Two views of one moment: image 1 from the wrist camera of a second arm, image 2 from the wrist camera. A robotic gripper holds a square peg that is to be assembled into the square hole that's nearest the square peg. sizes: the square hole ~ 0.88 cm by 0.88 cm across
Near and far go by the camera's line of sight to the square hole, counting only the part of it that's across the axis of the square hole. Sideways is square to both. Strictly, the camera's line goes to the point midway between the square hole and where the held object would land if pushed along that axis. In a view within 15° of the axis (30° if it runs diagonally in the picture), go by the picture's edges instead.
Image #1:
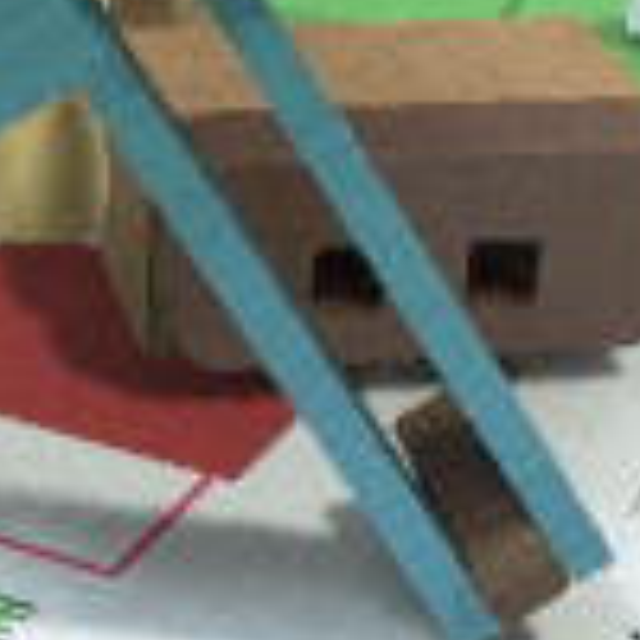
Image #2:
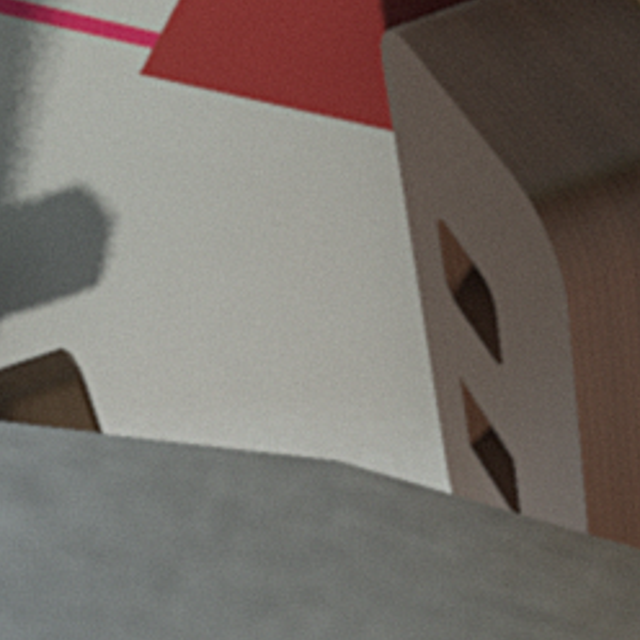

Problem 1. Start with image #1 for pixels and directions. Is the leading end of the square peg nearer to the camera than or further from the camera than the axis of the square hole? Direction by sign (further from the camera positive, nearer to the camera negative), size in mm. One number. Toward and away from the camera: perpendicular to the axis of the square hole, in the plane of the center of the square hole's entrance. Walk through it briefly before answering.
Image #1: tip at [437, 428], square hole at [349, 281]
Image #2: tip at [91, 405], square hole at [469, 291]
Let g be the gap along the axis, d the offset away from image #1's camera, and s the offset to the right in image #1
s ≈ 0.0 mm
In image #1 it looks 18.0 mm out along the axis: 0.51 g + 0.86 d = 18.0
In image #2 it looks 28.2 mm out along the axis: 0.97 g + 0.23 d + 0.08 s = 28.2
Solving: g = 28.1 mm, d = 4.3 mm
Answer: 4.3

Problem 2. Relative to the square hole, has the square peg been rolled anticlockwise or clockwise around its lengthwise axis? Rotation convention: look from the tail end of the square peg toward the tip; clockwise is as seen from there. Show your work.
Across its tip, its midline runs from [408, 446] to [466, 410]
Matched to the square hole, that would run from [404, 430] to [470, 427]
So it's rolled about 33° anticlockwise
Answer: anticlockwise

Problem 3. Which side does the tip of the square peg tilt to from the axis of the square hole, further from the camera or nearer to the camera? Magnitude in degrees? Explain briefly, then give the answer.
If it were straight, the square peg would be seen about 34° from end-on
It's seen about 33° from end-on
Its tail end leans 34 - 33 = 1° nearer to the camera, so its tip points further from the camera
Answer: 1° further

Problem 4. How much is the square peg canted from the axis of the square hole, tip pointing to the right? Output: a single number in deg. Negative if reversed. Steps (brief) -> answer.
Tip at [437, 428]
30 mm back along its center line: [521, 582]
If it were straight, that would be at [529, 581]
The difference has a component of 7.0 px to the left
At about 10.52 px/mm, that's 7.0 / 10.52 = 0.7 mm
Its tail end leans asin(0.7 / 30) = 1° that way, so its tip points to the right
Answer: 1

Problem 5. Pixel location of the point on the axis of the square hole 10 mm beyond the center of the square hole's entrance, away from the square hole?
[372, 321]

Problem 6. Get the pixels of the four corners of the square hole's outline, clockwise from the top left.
[314, 248], [389, 244], [383, 314], [308, 318]

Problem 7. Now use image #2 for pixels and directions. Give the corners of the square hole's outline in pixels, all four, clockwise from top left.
[434, 208], [494, 290], [504, 375], [446, 291]

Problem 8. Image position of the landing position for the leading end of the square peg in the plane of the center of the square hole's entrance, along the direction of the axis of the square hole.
[448, 278]

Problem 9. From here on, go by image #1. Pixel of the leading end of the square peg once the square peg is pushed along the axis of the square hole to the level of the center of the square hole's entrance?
[366, 309]
